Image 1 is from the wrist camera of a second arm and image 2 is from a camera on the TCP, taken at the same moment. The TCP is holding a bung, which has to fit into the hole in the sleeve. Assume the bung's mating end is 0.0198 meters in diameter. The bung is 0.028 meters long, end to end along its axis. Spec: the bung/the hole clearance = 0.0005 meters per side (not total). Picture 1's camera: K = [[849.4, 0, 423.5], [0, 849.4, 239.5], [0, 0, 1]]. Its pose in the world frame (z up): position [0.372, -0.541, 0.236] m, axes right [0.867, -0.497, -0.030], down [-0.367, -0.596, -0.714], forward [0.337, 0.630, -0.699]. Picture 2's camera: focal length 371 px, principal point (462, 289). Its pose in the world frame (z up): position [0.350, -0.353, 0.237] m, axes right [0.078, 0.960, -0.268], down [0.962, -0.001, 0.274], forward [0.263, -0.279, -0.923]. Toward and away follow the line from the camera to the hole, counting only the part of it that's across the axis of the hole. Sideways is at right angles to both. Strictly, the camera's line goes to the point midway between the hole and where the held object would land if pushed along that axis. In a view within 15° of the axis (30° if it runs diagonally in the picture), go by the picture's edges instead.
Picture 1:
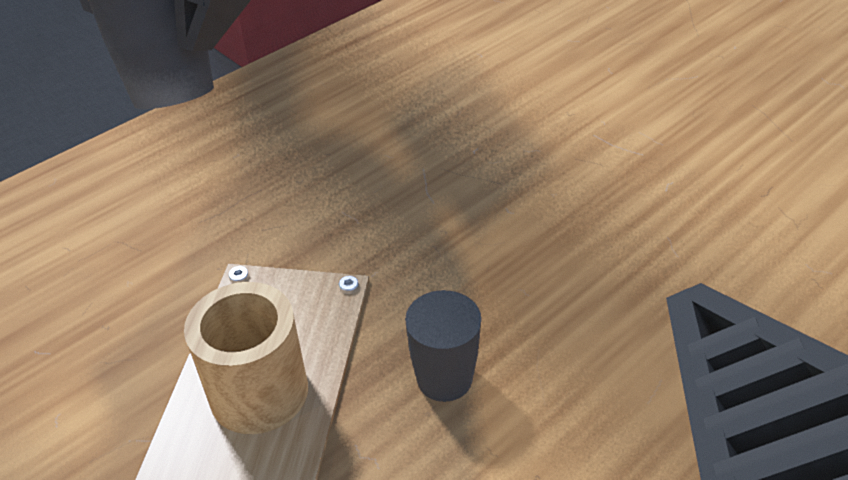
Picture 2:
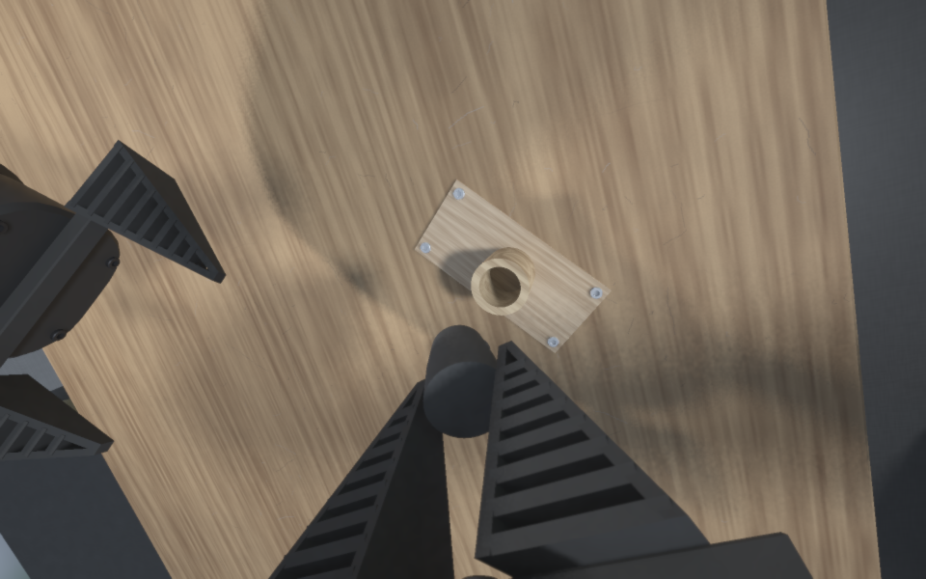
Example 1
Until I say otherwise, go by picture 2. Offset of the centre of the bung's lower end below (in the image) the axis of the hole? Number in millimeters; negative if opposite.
-0.2
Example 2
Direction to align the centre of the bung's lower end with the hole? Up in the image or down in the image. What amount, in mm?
0.2 mm down
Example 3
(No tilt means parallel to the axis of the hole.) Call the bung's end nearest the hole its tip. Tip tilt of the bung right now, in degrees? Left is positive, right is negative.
+20.8°
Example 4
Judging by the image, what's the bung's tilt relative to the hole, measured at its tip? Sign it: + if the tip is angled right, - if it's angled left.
-20.8°
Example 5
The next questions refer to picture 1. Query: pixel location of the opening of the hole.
(239, 321)
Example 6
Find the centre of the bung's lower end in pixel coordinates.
(174, 96)
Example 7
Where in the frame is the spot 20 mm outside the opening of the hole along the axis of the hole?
(224, 269)
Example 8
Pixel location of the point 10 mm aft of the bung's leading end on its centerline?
(159, 48)
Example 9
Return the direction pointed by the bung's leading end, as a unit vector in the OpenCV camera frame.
[0.17, 0.89, 0.42]
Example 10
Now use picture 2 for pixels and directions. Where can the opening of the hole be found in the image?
(499, 287)
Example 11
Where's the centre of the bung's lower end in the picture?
(458, 349)
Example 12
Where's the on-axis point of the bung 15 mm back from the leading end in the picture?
(462, 374)
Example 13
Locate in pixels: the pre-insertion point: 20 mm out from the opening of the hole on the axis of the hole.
(491, 299)
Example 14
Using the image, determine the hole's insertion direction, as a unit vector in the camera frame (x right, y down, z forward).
[0.27, -0.27, 0.92]
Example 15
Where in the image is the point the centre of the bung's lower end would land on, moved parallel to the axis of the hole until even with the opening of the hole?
(499, 287)
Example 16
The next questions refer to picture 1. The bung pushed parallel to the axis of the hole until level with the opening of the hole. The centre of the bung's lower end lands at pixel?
(238, 321)
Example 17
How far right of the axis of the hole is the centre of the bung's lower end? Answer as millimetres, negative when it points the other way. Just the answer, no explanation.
-0.2
